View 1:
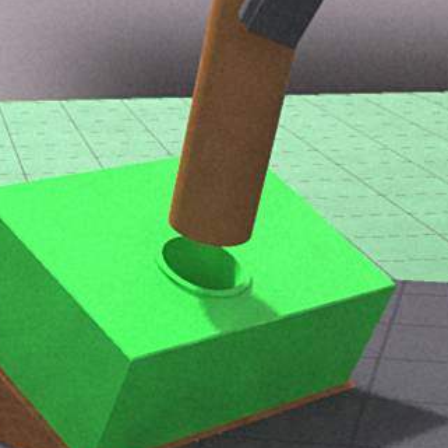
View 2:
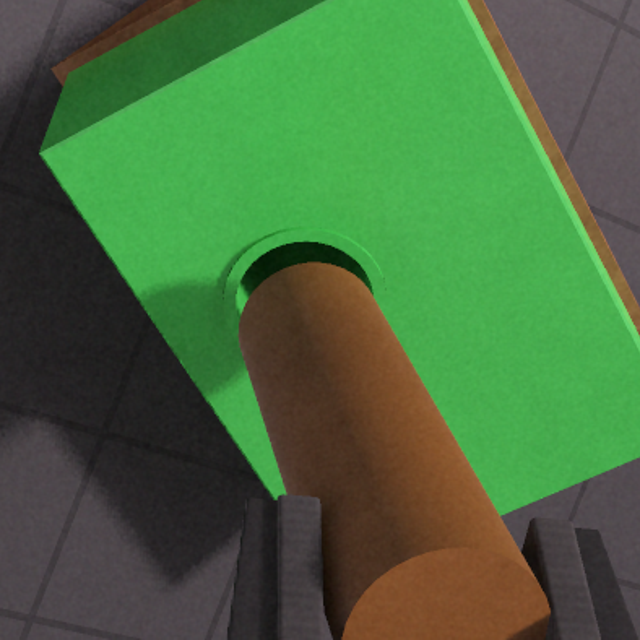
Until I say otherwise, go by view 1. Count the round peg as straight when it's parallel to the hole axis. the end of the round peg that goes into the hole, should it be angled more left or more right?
left

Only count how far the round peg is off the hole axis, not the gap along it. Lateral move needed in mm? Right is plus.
2.0 mm

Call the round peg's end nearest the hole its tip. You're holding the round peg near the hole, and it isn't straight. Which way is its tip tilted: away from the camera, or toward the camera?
toward
